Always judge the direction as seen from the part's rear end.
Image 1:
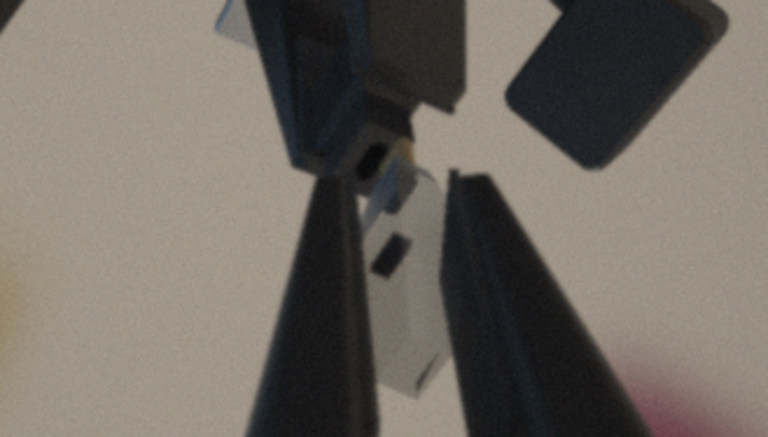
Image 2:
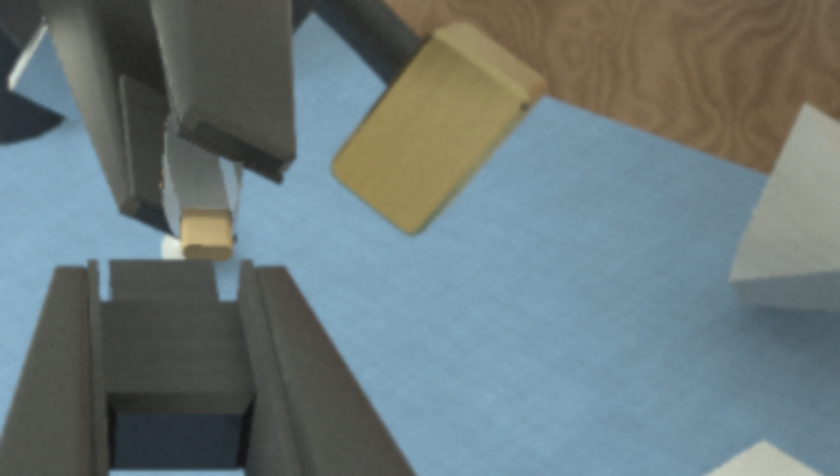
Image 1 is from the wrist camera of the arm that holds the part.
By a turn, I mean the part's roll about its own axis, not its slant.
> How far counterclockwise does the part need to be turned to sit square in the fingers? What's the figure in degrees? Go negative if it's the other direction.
29
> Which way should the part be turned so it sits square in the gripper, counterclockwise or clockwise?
Counterclockwise
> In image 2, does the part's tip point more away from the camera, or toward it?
Toward
